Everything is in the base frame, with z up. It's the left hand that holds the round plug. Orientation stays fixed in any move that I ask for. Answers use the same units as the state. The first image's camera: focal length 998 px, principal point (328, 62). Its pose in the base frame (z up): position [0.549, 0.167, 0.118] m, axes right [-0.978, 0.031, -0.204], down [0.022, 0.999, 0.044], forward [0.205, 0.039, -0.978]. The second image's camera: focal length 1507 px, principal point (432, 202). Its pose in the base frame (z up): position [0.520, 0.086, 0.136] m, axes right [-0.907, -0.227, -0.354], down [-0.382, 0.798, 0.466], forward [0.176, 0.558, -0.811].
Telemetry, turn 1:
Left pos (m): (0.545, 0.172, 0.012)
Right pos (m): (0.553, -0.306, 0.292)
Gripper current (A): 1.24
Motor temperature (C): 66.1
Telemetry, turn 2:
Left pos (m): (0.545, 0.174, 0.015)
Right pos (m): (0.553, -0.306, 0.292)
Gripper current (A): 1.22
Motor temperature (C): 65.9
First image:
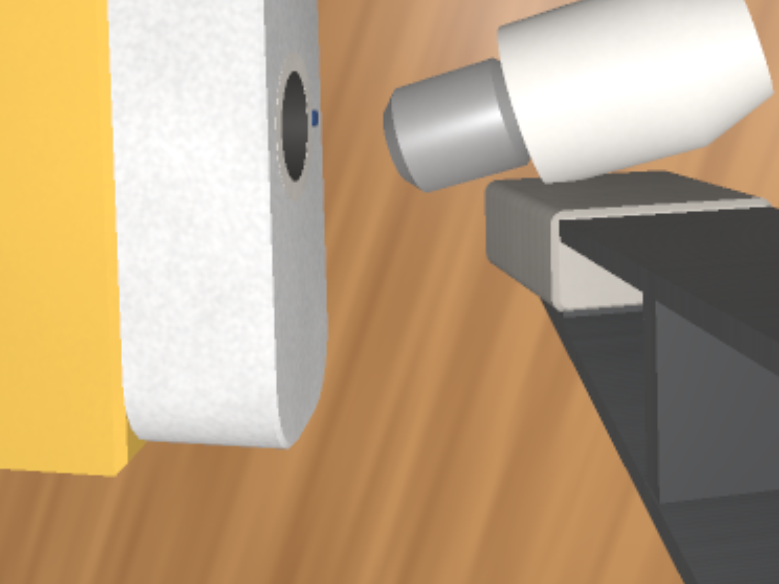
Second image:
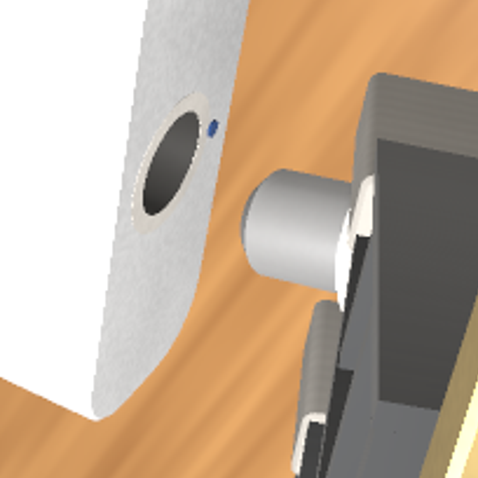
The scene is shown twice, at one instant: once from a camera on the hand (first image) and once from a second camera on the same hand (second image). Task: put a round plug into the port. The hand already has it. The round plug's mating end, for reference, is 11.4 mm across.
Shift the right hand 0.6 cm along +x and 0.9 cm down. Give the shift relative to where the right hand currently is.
(0.006, 0.000, -0.009)

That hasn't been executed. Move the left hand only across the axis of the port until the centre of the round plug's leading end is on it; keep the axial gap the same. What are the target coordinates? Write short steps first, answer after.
Now at (0.545, 0.174, 0.015)
Move by (0.000, -0.002, 0.000)
x: 0.545 + 0.000 = 0.545
y: 0.174 - 0.002 = 0.172
z: 0.015 + 0.000 = 0.015
Answer: (0.545, 0.172, 0.015)
